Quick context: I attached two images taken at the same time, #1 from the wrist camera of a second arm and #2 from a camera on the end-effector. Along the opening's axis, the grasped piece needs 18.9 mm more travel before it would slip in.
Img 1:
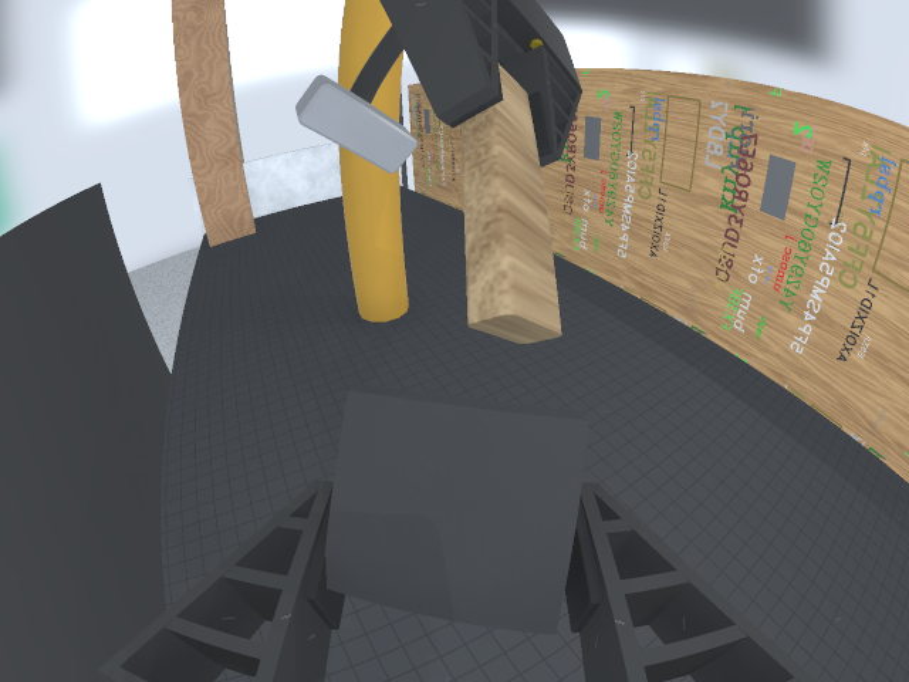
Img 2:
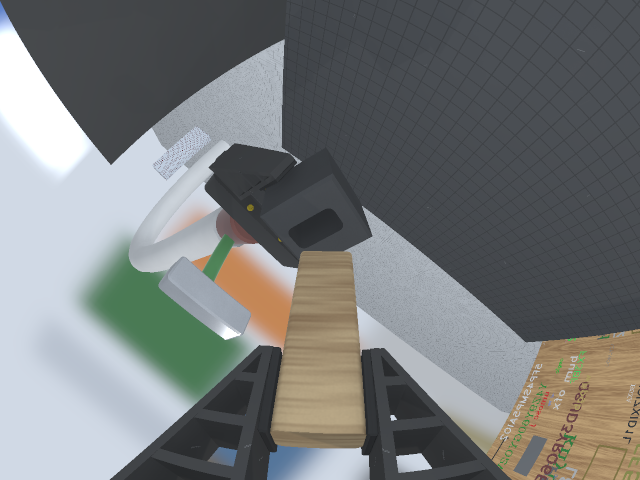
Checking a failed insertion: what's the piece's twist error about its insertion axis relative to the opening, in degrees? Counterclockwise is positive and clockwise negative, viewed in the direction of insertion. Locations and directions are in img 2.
-31.0°
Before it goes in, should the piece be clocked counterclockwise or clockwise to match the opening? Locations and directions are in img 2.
counterclockwise
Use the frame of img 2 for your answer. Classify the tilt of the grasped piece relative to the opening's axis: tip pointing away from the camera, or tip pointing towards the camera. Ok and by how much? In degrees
Away, 8.2°
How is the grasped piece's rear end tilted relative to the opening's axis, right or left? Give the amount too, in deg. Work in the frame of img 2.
Left, 5.5°
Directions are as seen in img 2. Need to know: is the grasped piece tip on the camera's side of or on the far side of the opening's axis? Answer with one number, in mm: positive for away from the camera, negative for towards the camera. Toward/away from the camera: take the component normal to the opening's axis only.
+6.6
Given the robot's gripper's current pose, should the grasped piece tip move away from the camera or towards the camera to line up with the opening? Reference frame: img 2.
Towards
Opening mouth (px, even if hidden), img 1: [475, 408]
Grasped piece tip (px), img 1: [517, 331]
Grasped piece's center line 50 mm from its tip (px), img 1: [503, 160]
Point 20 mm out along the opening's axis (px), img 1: [486, 323]
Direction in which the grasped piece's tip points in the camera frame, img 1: [0.03, 0.97, -0.24]
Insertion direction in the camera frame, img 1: [-0.14, 0.96, -0.23]
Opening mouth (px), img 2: [315, 229]
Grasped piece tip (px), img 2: [326, 262]
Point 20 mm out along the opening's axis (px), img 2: [317, 254]
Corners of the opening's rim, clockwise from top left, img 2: [285, 231], [330, 205], [345, 227], [302, 250]
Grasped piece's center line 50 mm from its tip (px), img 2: [322, 343]
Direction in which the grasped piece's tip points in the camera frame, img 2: [0.02, -0.50, 0.86]
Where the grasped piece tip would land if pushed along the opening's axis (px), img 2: [323, 238]
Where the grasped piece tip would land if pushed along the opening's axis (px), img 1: [508, 412]
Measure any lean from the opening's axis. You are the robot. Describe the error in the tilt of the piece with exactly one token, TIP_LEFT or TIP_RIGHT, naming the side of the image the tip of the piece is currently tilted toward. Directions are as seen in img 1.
TIP_RIGHT
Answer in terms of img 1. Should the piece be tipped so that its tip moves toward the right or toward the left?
Its tip should move toward the left.
